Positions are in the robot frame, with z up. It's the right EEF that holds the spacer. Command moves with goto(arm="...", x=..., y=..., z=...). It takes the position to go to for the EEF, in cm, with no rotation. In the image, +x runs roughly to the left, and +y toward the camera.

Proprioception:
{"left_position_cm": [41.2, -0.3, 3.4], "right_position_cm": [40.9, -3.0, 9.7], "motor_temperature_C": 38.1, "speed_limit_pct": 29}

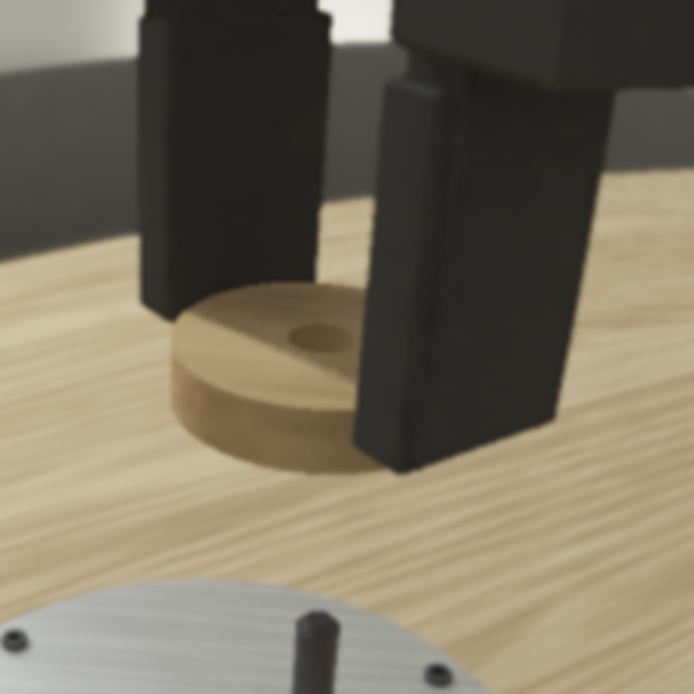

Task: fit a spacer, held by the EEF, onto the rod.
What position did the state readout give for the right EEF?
[40.9, -3.0, 9.7]
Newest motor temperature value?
38.1 C
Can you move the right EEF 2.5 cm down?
goto(arm="right", x=40.9, y=-3.0, z=7.2)
